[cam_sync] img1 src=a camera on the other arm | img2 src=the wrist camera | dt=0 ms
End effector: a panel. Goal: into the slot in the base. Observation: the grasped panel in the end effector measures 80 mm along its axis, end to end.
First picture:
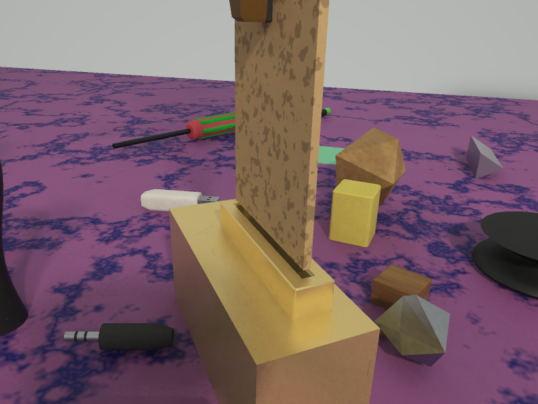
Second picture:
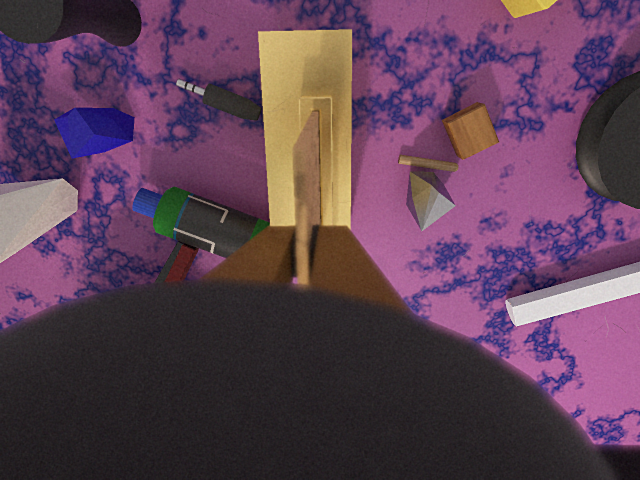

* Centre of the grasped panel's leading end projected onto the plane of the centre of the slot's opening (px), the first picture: [267, 233]
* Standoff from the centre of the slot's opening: 1.6 mm
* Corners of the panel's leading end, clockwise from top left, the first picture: [235, 199], [241, 199], [310, 269], [303, 271]
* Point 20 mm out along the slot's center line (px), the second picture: [314, 196]
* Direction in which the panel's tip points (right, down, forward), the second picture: [0.03, -0.36, 0.93]
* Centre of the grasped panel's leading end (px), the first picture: [267, 229]
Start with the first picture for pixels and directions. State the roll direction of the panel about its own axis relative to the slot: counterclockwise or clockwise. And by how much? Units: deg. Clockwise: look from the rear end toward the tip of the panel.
0°
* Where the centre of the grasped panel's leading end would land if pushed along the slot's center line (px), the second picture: [316, 182]
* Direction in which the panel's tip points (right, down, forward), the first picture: [-0.02, 0.92, 0.39]
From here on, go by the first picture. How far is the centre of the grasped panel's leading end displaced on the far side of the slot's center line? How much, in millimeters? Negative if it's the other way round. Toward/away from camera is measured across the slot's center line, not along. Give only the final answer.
0.0
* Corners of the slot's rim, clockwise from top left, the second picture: [311, 110], [319, 110], [321, 245], [314, 245]
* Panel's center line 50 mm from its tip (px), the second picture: [310, 227]
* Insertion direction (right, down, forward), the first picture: [-0.02, 0.92, 0.39]
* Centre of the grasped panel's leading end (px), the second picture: [316, 183]
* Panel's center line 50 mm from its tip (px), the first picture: [271, 59]
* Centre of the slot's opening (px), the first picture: [267, 233]
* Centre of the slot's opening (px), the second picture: [316, 182]
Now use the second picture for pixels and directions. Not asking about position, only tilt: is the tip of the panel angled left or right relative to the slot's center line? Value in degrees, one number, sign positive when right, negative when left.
0
